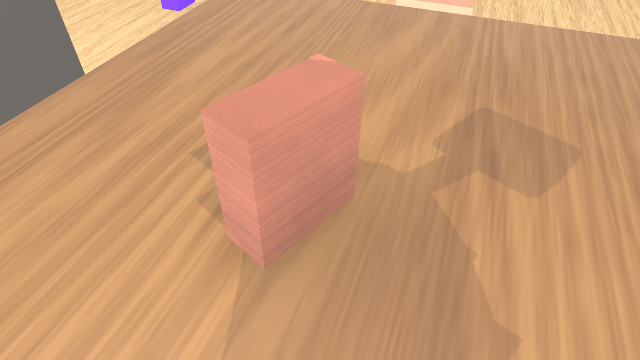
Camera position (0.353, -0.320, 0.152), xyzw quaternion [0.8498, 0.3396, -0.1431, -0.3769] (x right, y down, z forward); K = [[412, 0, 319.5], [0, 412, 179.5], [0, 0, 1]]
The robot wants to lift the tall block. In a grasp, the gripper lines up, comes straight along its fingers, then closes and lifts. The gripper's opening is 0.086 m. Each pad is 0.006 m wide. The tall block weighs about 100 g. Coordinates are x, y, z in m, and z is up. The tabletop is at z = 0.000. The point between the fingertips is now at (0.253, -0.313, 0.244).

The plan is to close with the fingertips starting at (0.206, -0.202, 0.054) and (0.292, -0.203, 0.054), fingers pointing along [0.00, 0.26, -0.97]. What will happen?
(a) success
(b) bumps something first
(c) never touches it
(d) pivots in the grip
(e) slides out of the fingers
a

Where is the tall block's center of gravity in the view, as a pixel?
(291, 161)
